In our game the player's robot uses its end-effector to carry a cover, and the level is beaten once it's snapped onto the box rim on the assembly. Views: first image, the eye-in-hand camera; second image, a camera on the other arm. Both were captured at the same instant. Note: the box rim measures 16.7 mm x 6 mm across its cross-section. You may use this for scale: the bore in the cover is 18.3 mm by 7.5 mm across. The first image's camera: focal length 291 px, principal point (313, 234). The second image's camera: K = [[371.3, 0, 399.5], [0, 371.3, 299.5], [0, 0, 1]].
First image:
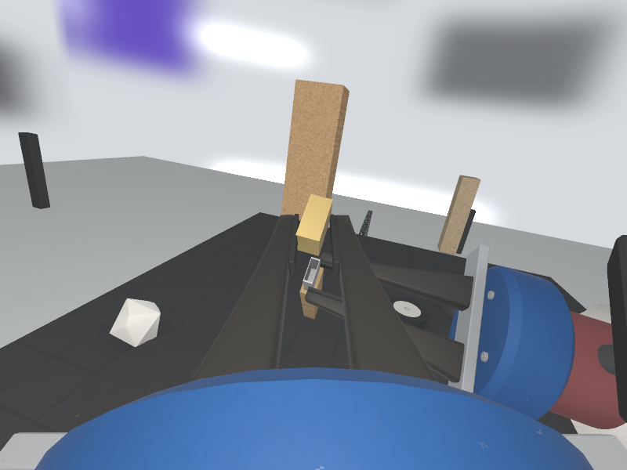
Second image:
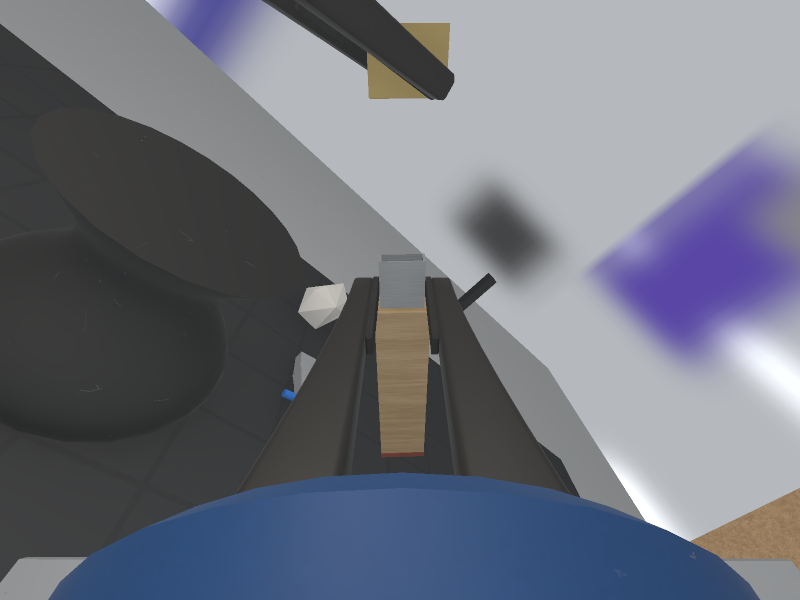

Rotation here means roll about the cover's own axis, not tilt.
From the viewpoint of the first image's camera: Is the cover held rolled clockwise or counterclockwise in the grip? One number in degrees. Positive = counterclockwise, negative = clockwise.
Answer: -17

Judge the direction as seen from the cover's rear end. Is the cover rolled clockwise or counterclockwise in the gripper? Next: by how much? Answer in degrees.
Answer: 17 degrees clockwise

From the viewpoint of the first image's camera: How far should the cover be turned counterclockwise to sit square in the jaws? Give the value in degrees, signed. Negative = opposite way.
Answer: +17
